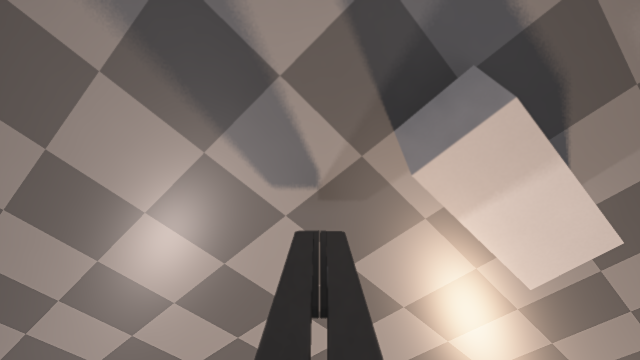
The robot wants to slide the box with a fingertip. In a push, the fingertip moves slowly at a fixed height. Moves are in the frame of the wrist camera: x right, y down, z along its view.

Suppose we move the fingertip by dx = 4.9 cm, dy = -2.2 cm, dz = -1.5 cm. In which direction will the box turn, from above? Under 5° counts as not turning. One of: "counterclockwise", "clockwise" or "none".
clockwise

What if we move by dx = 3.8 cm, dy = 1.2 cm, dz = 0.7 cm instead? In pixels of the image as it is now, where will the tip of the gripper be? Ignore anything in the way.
[424, 266]
